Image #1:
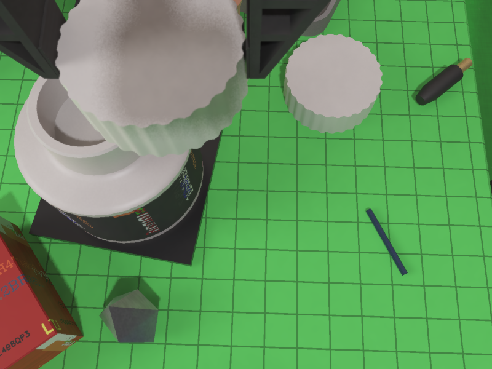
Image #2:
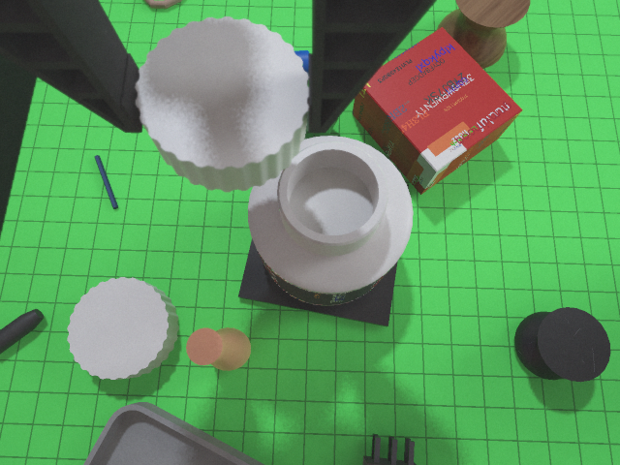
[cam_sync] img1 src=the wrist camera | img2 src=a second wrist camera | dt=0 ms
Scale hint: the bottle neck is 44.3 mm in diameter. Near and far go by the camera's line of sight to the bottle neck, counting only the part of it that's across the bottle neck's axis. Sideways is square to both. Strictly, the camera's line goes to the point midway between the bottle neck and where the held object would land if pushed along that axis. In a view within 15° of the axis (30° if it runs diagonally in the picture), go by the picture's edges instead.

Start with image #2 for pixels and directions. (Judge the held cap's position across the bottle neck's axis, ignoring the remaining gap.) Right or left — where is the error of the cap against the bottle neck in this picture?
Left
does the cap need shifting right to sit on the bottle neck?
yes
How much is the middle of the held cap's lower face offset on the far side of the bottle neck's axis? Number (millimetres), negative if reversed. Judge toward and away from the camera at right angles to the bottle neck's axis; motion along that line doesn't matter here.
16
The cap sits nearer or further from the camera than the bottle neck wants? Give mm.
Further, 16 mm.
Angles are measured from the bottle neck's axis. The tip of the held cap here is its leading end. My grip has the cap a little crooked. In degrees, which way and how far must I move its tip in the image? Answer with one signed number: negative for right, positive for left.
-3.8°
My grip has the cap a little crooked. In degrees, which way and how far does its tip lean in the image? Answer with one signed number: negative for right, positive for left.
3.8°
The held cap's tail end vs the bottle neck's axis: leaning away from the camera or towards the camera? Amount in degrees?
towards, 1.1°
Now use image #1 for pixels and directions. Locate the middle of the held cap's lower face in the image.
(165, 79)
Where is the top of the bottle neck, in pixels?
(86, 101)
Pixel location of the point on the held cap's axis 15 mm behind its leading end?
(152, 48)
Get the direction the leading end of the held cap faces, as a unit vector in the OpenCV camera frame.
[0.07, 0.33, 0.94]
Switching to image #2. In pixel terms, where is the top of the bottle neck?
(332, 191)
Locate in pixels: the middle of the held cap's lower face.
(230, 120)
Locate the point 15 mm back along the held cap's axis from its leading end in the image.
(225, 95)
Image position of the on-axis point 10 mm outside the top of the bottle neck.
(334, 181)
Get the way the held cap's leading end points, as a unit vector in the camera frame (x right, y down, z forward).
[-0.07, 0.26, 0.96]
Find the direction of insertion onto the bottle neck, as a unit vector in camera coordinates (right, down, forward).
[0.00, 0.27, 0.96]
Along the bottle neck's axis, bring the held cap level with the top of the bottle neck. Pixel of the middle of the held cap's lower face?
(245, 164)
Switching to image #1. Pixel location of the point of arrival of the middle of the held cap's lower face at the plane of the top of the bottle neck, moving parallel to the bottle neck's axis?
(180, 129)
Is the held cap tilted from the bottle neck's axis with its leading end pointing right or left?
right
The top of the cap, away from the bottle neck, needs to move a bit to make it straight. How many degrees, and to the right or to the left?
3.2° to the right
